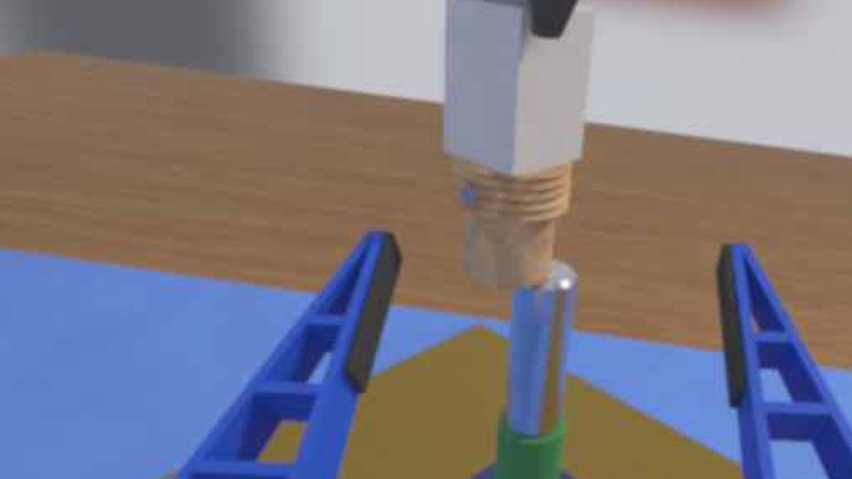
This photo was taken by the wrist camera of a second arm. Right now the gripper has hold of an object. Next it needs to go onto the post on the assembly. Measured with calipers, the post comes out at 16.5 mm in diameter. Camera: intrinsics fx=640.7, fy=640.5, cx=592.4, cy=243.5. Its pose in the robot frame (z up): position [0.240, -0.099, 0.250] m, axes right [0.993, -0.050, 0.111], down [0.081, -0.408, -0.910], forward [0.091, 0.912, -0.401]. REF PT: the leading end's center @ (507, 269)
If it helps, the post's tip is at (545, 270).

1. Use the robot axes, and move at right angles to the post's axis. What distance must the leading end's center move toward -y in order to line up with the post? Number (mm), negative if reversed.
-3.3

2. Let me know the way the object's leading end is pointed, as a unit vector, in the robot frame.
[0.01, 0.00, -1.00]

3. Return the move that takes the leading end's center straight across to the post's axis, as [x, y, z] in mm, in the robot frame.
[9.9, 3.3, 0.0]

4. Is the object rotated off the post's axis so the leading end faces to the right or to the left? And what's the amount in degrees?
Right, 0.4°

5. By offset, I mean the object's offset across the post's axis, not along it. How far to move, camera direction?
3.2 mm away from the camera.

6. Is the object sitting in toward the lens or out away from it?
in

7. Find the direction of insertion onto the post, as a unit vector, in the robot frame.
[0.00, 0.00, -1.00]
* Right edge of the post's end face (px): (572, 272)
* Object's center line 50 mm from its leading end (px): (518, 67)
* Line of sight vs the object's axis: 63.5°
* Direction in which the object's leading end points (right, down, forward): [-0.10, 0.91, 0.40]
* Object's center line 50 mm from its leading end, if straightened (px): (520, 68)
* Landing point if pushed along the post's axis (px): (506, 273)
